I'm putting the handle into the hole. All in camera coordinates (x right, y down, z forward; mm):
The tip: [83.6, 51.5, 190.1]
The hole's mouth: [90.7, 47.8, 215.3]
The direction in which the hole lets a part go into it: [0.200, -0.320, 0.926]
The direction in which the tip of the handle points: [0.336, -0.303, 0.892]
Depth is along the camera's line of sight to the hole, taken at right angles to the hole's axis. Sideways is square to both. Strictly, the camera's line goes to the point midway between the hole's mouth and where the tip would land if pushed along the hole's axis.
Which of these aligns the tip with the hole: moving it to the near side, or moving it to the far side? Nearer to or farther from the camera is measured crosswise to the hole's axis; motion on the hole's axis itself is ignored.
Far side
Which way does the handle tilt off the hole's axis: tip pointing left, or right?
Right
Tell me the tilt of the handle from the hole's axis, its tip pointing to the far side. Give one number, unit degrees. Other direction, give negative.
4
